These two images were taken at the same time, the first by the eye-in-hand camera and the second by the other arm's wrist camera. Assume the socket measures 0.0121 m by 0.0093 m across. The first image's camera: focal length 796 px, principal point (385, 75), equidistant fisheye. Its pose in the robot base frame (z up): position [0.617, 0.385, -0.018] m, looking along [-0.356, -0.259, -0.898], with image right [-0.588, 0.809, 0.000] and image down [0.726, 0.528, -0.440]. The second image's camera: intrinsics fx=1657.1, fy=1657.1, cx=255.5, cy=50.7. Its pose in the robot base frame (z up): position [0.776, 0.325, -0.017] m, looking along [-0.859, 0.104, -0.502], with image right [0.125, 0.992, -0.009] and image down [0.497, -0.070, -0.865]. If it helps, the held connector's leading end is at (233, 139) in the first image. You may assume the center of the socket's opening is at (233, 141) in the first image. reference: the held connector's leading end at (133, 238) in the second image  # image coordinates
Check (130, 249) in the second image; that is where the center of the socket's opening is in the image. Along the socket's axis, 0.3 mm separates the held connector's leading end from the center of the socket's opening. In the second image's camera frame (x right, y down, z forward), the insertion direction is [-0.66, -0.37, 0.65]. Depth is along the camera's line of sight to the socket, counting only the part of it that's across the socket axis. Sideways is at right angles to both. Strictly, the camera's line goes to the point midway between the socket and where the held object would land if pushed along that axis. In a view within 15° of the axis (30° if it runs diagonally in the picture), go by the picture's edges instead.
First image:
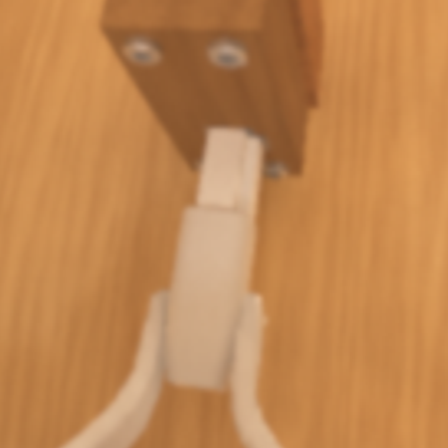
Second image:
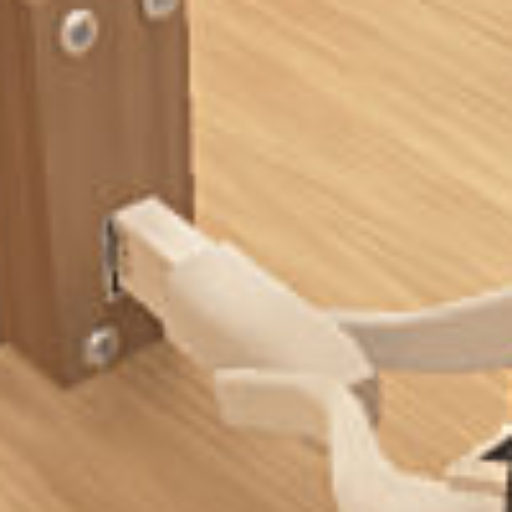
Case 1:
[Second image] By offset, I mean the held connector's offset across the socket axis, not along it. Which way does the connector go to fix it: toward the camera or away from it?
Away from the camera, 1.2 mm.
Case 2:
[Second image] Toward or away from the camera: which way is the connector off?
Toward the camera
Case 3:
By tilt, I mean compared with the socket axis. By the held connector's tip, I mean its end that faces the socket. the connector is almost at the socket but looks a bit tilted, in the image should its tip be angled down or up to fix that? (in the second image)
its tip should be angled down.
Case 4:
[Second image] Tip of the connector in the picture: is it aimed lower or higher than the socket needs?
higher
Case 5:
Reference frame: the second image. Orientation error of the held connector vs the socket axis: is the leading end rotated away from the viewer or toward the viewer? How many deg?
Away, 2 degrees
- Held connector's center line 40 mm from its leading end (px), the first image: (201, 353)
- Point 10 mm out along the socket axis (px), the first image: (227, 192)
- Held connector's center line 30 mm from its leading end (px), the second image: (269, 348)
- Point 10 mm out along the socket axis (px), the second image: (175, 282)
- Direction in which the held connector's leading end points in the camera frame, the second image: [-0.62, -0.39, 0.68]
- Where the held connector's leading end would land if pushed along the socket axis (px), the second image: (132, 237)
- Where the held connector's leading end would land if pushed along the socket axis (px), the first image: (233, 138)
